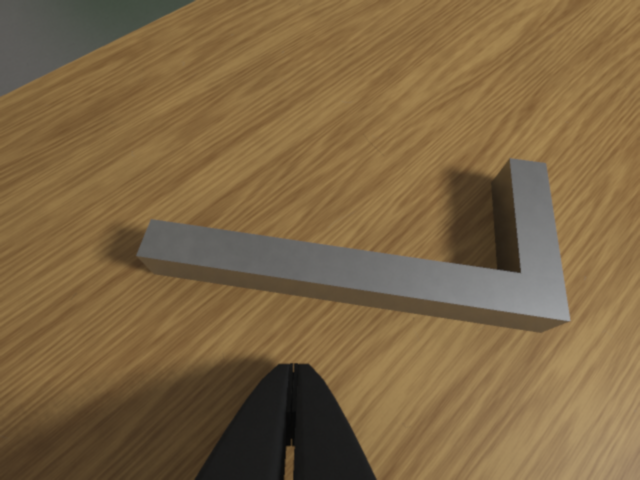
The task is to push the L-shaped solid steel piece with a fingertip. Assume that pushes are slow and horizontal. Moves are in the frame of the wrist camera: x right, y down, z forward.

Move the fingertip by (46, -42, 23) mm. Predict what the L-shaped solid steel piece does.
It slides along with almost no turn.
